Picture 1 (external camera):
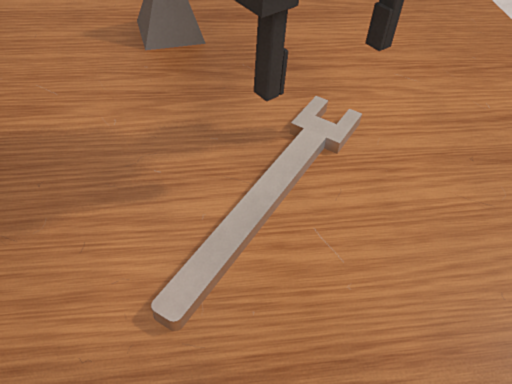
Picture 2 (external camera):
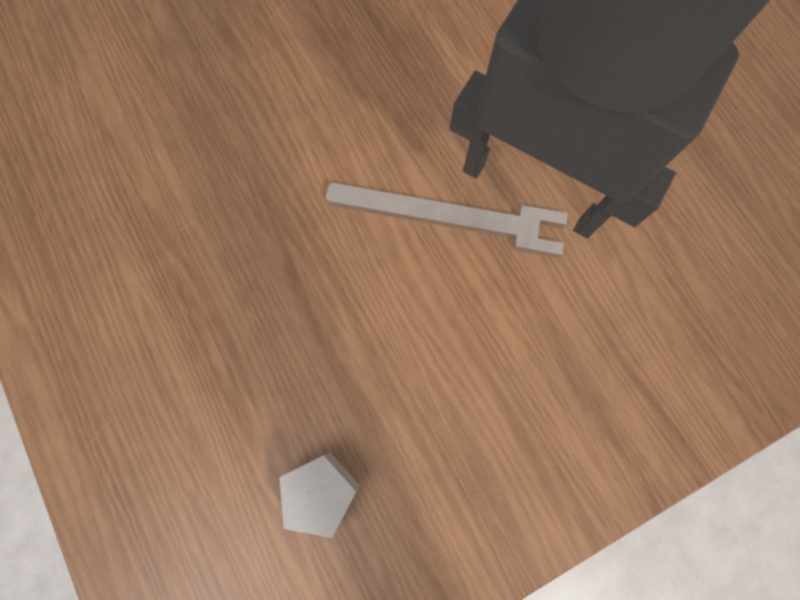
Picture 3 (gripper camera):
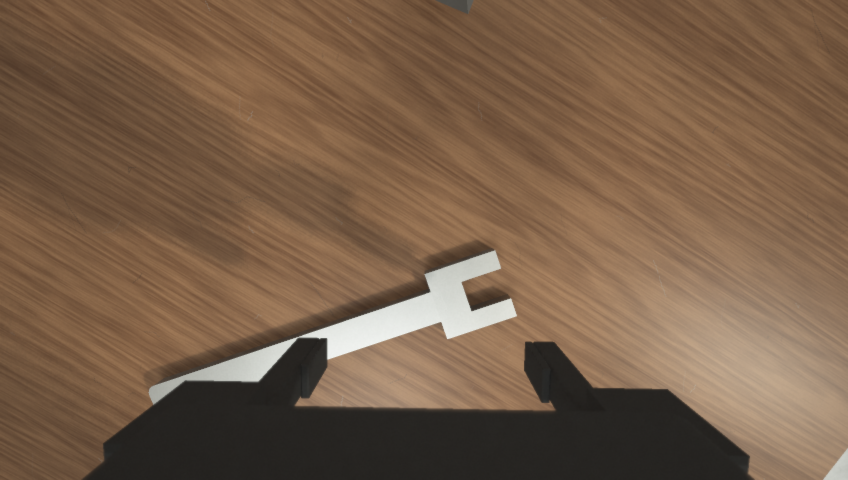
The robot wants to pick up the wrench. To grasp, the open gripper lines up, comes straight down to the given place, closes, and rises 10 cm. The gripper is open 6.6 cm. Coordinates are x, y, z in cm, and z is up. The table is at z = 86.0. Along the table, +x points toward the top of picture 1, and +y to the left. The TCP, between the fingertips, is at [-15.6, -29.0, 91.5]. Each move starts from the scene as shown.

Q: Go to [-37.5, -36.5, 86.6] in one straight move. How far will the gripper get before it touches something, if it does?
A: About 20.6 cm

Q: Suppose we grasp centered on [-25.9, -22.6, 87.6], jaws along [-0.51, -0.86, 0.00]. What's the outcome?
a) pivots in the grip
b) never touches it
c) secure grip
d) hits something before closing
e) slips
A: b

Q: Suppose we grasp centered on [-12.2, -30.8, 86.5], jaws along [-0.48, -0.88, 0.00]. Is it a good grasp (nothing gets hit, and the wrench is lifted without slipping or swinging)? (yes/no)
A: yes
